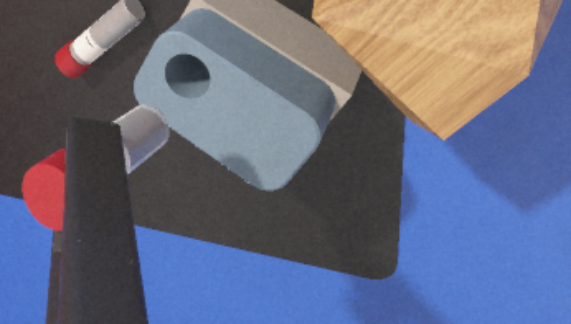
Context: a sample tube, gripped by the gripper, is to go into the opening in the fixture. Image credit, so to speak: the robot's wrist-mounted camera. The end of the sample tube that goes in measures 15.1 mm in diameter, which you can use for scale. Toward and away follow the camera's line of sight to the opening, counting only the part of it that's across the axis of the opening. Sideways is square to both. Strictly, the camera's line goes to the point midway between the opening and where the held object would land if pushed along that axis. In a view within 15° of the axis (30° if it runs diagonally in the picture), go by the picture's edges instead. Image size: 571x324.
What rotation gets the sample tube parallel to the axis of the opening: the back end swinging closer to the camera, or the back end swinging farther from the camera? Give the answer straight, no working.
farther
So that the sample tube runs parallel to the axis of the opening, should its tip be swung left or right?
left
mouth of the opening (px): [187, 76]
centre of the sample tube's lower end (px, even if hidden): [149, 126]
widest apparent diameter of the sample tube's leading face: 42 px
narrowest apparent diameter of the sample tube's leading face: 34 px
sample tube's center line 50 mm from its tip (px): [63, 188]
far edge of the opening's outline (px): [173, 91]
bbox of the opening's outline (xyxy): [164, 53, 210, 98]
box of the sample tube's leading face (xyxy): [131, 106, 168, 145]
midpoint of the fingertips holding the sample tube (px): [86, 159]
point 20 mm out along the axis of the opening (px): [166, 97]
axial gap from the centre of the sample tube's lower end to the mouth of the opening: 40 mm
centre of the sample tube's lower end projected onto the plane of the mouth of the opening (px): [193, 79]
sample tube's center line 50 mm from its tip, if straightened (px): [70, 208]
